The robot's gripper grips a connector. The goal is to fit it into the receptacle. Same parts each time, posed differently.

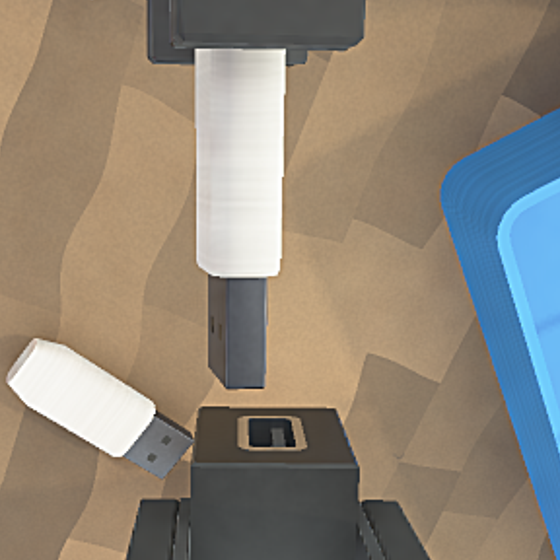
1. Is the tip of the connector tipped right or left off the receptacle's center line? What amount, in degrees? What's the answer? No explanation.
0°
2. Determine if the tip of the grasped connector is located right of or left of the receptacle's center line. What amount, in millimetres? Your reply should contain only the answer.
left, 4.1 mm
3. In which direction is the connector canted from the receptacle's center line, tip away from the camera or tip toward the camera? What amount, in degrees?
0°
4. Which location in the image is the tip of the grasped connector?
(235, 377)
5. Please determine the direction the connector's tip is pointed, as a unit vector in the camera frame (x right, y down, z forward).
[0.00, 0.95, 0.33]

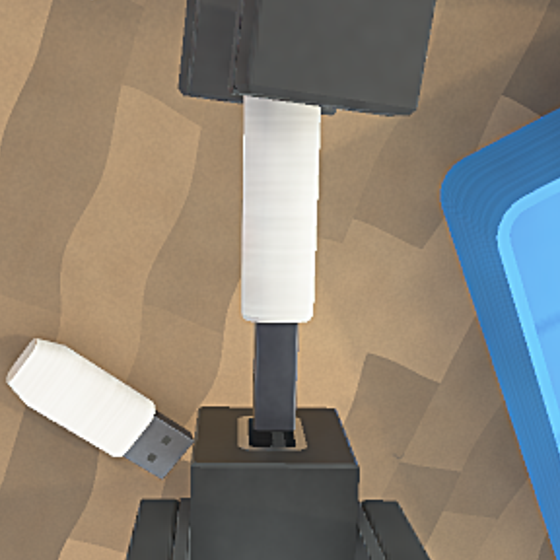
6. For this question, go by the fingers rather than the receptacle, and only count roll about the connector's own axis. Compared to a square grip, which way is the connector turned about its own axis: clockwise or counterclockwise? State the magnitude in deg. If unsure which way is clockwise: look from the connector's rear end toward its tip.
clockwise, 17°
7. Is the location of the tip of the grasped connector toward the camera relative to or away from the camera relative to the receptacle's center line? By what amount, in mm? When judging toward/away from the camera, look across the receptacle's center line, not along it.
away, 0.1 mm
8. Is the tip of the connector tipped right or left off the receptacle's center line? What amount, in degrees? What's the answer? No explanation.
0°
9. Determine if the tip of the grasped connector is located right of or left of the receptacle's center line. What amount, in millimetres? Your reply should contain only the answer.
right, 0.2 mm
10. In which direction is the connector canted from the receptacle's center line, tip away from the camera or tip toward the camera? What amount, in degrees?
0°
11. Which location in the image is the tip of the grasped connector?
(272, 418)
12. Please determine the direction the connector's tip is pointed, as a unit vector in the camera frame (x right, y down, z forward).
[-0.01, 0.95, 0.32]

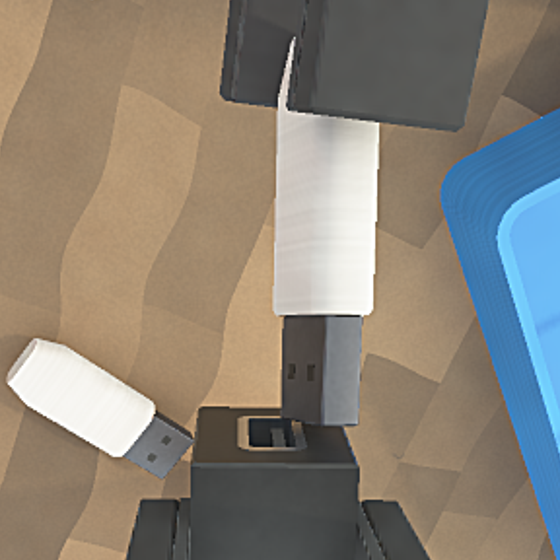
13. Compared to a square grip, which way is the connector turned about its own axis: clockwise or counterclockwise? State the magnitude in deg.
0°
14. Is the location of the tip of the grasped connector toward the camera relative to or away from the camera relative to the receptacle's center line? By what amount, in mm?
toward, 0.2 mm
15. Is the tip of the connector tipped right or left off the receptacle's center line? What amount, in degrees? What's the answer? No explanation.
0°
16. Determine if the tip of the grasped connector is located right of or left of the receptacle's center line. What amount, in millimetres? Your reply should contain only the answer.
right, 5.3 mm
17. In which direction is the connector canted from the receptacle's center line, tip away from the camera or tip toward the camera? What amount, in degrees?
toward, 10°
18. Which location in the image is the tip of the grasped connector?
(317, 422)
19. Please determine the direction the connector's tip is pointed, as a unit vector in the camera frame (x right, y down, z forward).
[-0.01, 0.99, 0.15]

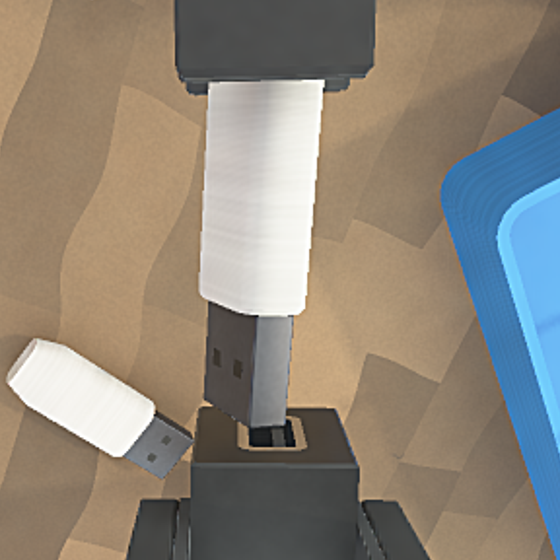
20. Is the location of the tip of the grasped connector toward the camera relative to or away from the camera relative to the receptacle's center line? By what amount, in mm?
toward, 4.0 mm
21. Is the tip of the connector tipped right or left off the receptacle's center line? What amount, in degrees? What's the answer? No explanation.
left, 3°
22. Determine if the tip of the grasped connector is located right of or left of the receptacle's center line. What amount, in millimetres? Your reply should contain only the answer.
left, 3.2 mm
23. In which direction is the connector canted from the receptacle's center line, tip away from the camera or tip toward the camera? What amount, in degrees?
away, 1°
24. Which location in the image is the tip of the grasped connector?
(242, 412)
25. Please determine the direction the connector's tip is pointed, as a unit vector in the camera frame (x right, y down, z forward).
[-0.05, 0.94, 0.35]

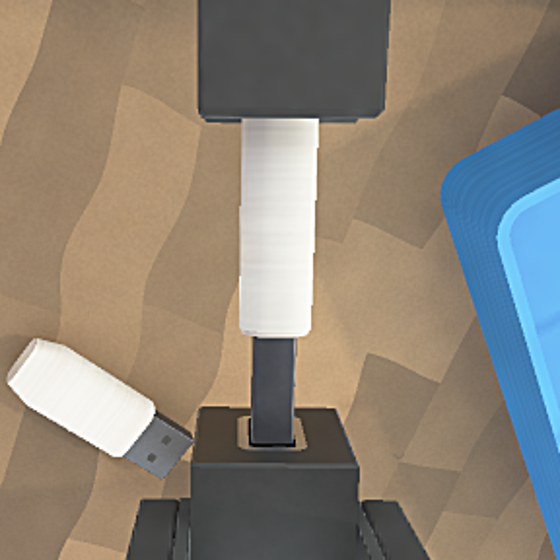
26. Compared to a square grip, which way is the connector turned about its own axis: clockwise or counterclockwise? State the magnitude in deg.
0°
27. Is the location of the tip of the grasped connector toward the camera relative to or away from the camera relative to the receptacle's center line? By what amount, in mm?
0.0 mm
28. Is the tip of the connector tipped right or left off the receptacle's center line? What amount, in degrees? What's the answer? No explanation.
0°
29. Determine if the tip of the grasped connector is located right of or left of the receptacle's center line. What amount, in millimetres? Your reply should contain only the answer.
0.0 mm
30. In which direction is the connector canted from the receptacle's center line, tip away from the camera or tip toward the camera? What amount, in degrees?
0°
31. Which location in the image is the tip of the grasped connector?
(270, 431)
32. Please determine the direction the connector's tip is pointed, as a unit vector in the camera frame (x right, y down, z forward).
[0.00, 0.95, 0.32]

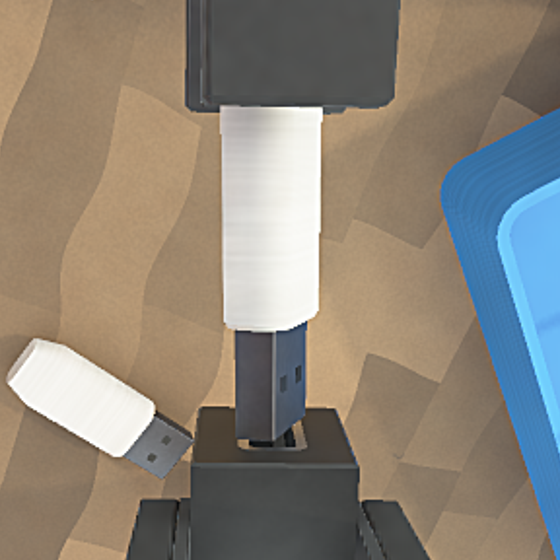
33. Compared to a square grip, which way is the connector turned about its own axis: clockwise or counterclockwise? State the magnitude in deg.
clockwise, 27°
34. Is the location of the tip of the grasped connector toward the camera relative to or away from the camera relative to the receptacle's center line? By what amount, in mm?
toward, 2.0 mm
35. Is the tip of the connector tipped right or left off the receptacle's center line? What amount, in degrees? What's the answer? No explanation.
right, 1°
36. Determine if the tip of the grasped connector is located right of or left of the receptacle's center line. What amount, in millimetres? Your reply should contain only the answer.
right, 0.1 mm
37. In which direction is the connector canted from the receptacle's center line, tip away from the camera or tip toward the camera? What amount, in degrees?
0°
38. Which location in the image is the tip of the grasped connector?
(271, 427)
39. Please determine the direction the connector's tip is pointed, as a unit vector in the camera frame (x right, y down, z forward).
[0.02, 0.95, 0.32]

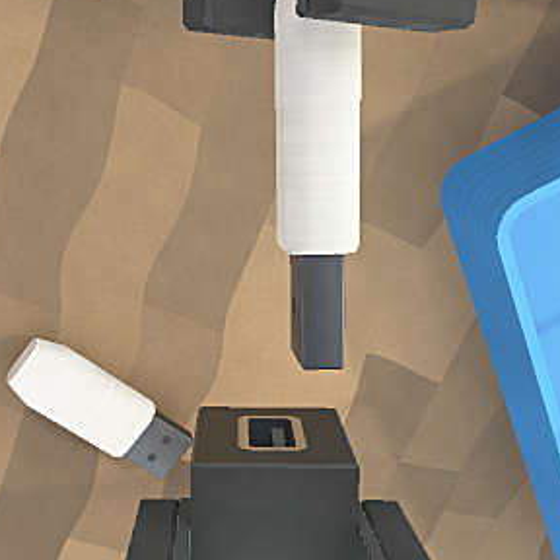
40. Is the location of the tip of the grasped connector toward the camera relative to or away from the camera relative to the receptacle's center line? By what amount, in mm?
toward, 0.7 mm
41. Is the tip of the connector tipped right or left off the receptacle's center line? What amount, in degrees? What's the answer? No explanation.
right, 2°
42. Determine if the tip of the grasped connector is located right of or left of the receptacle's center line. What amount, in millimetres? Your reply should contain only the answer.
right, 4.9 mm
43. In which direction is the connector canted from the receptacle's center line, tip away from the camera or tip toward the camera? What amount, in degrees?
0°
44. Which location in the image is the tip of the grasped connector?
(316, 359)
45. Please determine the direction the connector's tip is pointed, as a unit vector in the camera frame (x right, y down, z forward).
[0.03, 0.95, 0.32]

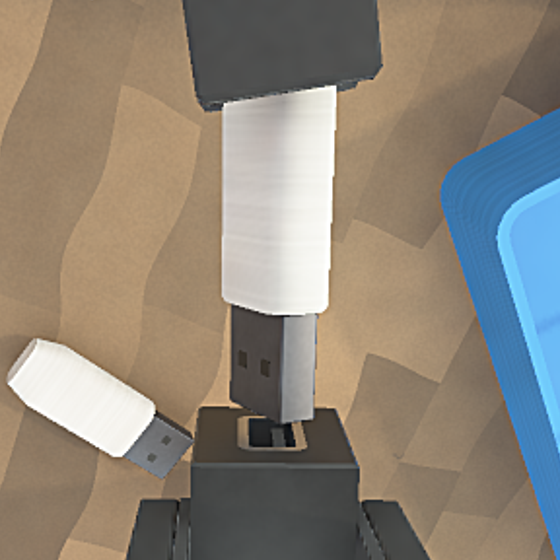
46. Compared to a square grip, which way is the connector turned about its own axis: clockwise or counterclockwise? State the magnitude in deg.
counterclockwise, 28°
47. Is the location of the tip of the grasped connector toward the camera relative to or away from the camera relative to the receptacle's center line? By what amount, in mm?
away, 0.3 mm
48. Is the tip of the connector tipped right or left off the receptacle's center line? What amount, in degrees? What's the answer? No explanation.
0°
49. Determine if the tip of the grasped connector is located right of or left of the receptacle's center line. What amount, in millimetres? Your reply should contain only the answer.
left, 0.1 mm
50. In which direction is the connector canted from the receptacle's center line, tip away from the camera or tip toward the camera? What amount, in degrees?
0°
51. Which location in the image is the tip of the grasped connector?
(270, 410)
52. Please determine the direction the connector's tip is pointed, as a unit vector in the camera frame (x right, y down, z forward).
[0.00, 0.94, 0.33]
